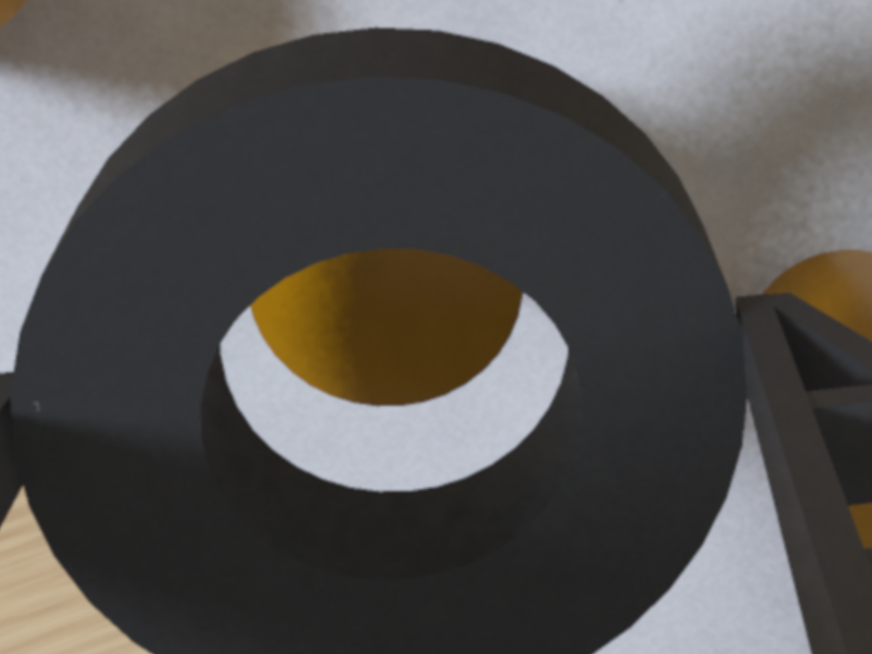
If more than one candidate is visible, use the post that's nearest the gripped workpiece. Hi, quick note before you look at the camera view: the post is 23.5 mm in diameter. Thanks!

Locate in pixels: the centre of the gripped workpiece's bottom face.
(398, 342)

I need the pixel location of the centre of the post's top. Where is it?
(386, 283)

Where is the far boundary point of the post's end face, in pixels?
(360, 404)

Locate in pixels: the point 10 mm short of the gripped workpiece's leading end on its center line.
(396, 403)

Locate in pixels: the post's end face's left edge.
(248, 256)

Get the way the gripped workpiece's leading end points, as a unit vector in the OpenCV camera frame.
[-0.20, -0.35, 0.92]

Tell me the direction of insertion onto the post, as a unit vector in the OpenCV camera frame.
[-0.14, -0.31, 0.94]

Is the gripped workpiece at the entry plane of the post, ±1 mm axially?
No

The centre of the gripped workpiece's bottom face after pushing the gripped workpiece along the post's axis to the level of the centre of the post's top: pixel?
(416, 253)

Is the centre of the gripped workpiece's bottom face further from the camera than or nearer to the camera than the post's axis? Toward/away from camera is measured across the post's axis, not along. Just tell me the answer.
Nearer

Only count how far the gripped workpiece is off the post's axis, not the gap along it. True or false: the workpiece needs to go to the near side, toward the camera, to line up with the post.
False

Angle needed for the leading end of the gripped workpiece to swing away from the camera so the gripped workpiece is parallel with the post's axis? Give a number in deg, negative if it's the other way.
+2

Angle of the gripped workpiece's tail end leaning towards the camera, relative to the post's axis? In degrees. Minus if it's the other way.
-2

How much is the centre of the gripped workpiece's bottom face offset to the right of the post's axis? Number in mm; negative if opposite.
+1.9

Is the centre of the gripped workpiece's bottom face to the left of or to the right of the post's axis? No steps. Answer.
Right

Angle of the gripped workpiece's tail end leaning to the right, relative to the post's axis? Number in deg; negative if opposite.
+4
